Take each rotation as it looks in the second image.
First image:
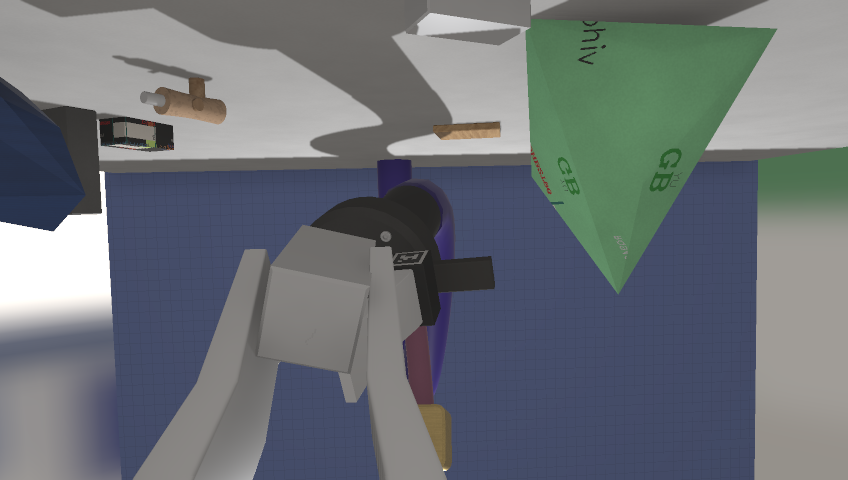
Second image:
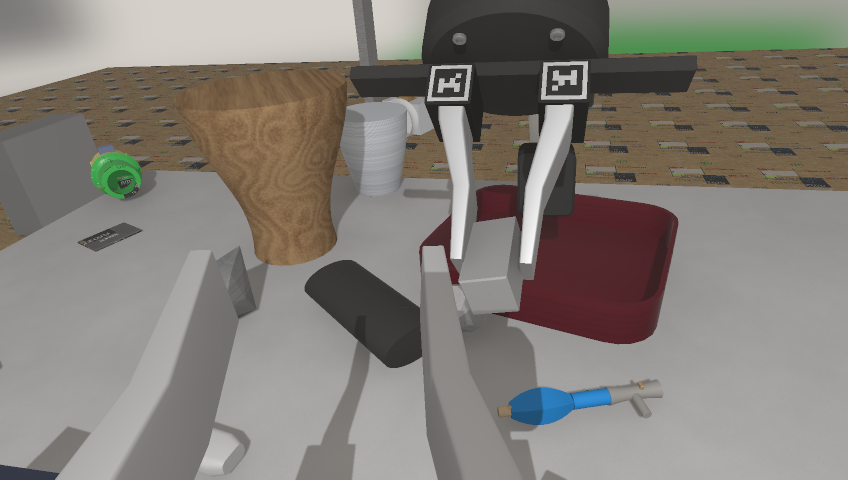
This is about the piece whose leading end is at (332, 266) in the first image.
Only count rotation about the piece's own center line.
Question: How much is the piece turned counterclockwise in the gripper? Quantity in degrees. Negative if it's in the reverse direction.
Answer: +13.6
